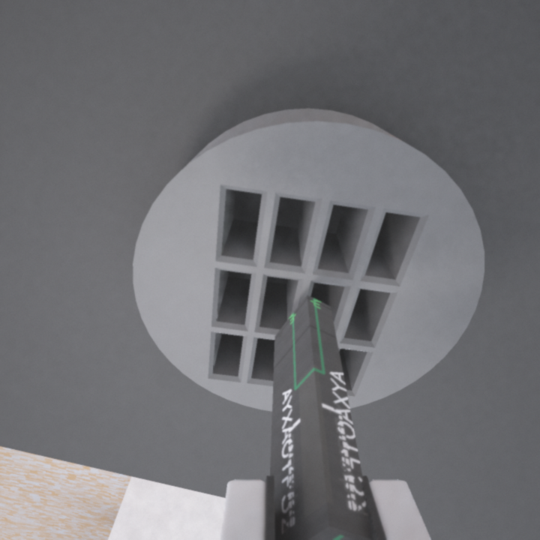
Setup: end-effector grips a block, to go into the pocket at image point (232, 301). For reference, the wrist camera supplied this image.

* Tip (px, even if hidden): (301, 321)
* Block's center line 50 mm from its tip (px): (308, 421)
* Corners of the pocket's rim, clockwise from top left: (219, 271), (251, 276), (244, 327), (215, 324)
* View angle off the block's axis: 41 degrees
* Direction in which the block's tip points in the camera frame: [0.04, -0.53, 0.85]
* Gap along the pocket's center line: 5 mm
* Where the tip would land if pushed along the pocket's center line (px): (301, 314)
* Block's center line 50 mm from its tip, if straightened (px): (309, 419)
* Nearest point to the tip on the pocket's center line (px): (231, 307)
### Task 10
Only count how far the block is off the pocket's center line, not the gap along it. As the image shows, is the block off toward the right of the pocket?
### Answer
Yes
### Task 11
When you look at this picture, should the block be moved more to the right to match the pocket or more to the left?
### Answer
left
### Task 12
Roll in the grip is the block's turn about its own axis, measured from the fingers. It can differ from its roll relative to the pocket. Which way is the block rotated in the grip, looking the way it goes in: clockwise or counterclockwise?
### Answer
clockwise
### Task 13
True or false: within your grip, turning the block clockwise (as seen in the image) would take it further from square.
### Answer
True
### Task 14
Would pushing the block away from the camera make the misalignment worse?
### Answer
Yes
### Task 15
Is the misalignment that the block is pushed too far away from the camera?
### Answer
Yes
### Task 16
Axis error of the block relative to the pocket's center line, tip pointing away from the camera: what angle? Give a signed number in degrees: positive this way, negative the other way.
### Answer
-1
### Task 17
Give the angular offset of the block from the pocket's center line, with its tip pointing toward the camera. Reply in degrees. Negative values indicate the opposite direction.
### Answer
1
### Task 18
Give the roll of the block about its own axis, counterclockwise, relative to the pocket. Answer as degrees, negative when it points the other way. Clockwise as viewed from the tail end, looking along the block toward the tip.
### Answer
-21
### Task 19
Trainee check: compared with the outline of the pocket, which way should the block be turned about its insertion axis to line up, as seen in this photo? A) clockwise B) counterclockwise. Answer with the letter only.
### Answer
B
